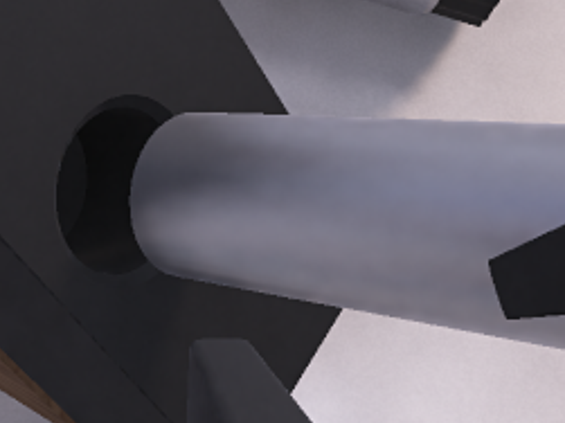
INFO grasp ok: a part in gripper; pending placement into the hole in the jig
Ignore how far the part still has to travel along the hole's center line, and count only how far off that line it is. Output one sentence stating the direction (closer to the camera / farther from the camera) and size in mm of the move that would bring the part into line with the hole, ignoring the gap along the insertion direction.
Move it 6 mm closer to the camera.
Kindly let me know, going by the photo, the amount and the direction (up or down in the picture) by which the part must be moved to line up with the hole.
Down, 1 mm
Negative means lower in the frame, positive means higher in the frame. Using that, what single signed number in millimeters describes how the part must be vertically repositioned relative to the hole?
-1 mm
